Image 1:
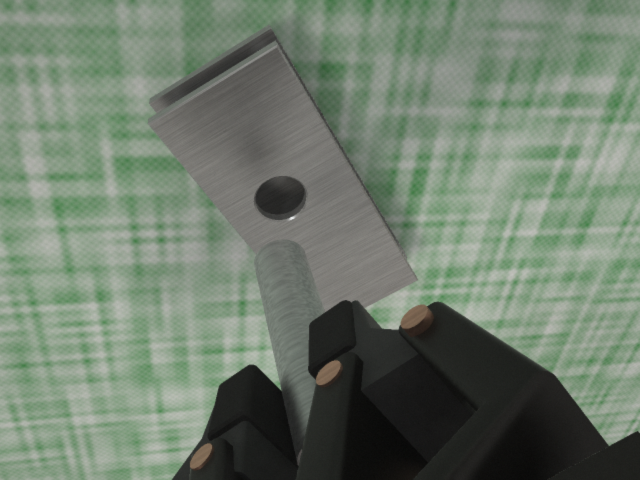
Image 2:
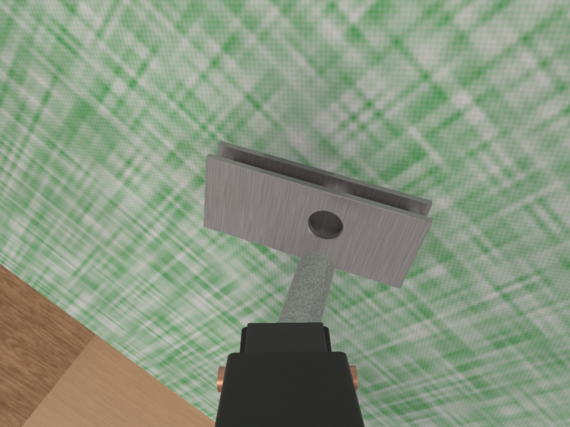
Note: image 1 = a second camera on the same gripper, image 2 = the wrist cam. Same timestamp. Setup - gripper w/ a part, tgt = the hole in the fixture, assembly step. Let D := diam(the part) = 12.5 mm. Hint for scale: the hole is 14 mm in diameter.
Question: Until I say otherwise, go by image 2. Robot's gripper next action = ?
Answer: Tilt the part's tail end 2° nearer to the camera, pivoting on its leading end. Move the part 1.8 mm to the left and 3.4 mm further from the camera. Then guide it straight in.
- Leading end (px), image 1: (280, 261)
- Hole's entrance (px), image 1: (281, 199)
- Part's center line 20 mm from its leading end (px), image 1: (295, 317)
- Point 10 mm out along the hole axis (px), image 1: (286, 220)
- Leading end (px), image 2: (316, 265)
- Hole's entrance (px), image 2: (324, 226)
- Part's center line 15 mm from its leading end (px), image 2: (306, 298)
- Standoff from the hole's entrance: 26.4 mm
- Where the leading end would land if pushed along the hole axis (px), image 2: (331, 221)
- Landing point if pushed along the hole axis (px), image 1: (267, 200)
